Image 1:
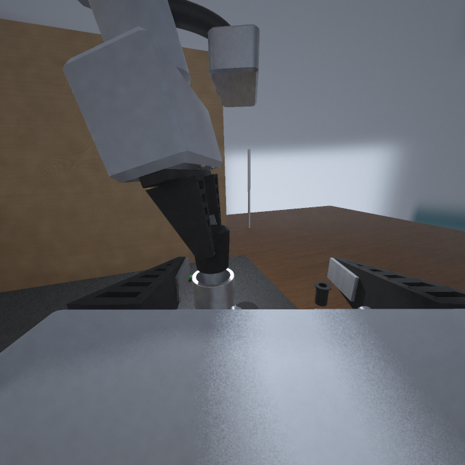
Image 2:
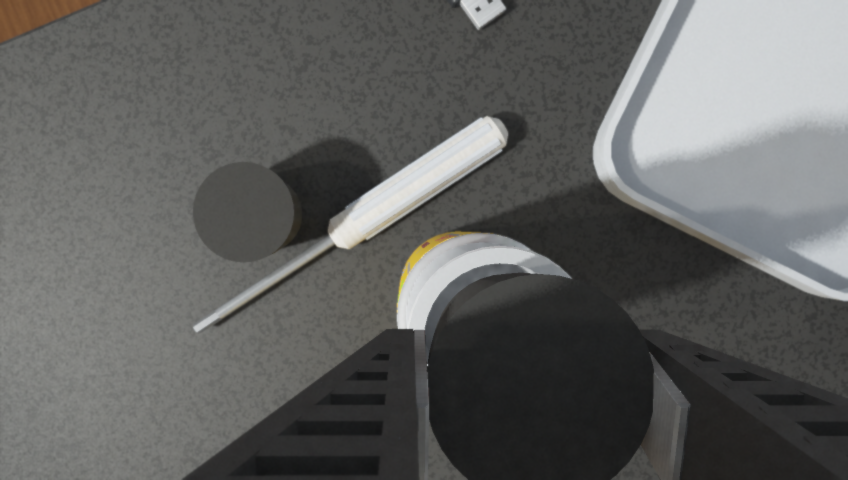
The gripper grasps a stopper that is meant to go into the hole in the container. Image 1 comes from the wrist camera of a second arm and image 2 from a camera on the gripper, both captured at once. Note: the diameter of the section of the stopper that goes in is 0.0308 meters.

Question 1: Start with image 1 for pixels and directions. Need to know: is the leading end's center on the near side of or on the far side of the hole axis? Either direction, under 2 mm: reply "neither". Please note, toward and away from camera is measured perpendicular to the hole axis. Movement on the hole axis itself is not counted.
neither
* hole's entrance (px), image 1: [213, 275]
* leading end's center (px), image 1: [212, 266]
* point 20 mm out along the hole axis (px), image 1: [212, 254]
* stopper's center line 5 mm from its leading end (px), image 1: [212, 261]
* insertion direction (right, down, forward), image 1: [0.02, 0.96, 0.29]
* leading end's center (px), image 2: [507, 348]
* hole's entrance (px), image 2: [500, 340]
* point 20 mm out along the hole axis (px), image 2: [515, 358]
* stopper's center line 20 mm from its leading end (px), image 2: [524, 369]
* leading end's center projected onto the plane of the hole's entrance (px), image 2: [501, 340]
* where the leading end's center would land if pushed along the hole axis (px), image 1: [213, 275]
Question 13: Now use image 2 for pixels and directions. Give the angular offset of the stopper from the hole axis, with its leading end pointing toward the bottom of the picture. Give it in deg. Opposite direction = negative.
0
